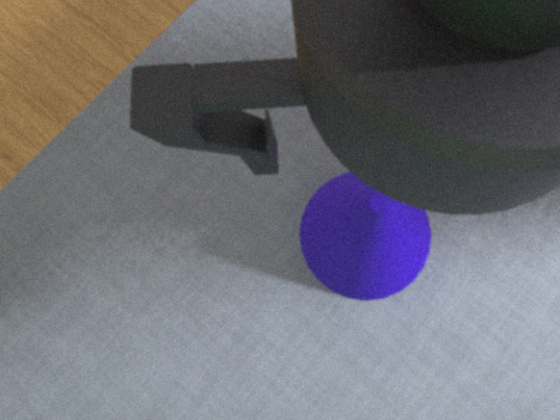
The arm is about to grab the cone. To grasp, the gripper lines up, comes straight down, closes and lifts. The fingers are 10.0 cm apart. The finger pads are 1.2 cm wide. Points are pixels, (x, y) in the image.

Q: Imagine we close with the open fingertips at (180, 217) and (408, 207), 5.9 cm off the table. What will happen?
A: It's held firmly, and lifts cleanly.
